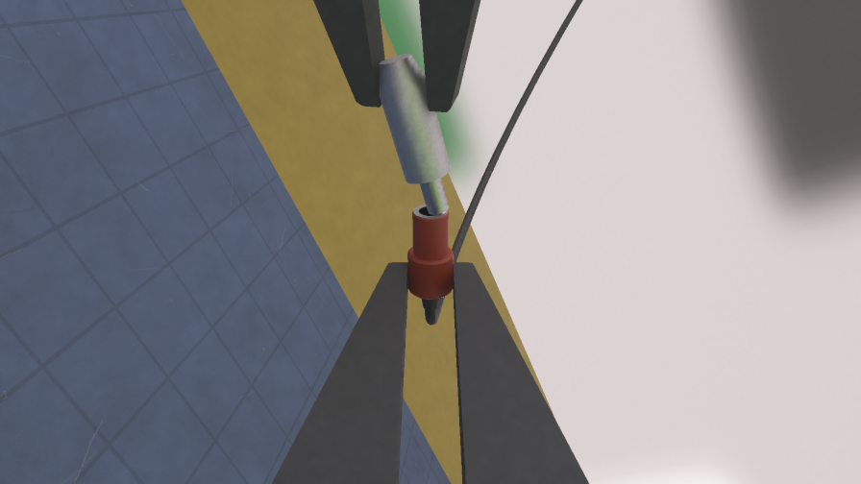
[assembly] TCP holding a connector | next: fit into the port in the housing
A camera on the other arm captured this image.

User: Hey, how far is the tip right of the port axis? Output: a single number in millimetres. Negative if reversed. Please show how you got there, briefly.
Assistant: Tip at [439, 212], port at [430, 211]
Gap along the axis ≈ 0.6 mm
Pushed straight in, it lands at [439, 214]
Its miss has a component of 8.7 px right
Scale that way ≈ 3.85 px/mm
Offset = 8.7 / 3.85 = 2.3 mm
Answer: 2.3
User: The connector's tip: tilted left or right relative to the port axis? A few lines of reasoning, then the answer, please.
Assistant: Tip at [439, 212]
30 mm back along its center line: [406, 99]
If it were straight, that would be at [440, 94]
The difference has a component of 33.4 px left
At about 4.31 px/mm, that's 33.4 / 4.31 = 7.7 mm
Its back end leans asin(7.7 / 30) = 15° that way, so its tip points right
Answer: right
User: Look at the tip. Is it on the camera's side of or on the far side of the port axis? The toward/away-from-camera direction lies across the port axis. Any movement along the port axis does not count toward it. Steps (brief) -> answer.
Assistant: Tip at [439, 212], port at [430, 211]
Gap along the axis ≈ 0.6 mm
Pushed straight in, it lands at [439, 214]
Its miss has a component of 3.3 px towards the camera
Scale that way ≈ 1.61 px/mm
Offset = 3.3 / 1.61 = 2.0 mm
Answer: camera's side
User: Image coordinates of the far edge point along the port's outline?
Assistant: [430, 206]
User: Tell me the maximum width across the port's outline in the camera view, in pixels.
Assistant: 24 px
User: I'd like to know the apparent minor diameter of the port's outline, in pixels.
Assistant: 10 px
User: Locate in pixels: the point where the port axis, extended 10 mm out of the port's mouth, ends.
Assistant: [430, 175]
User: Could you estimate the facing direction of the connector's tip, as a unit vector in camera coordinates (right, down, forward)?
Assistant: [0.26, 0.85, 0.46]
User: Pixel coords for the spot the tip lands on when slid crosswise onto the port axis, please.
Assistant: [430, 208]
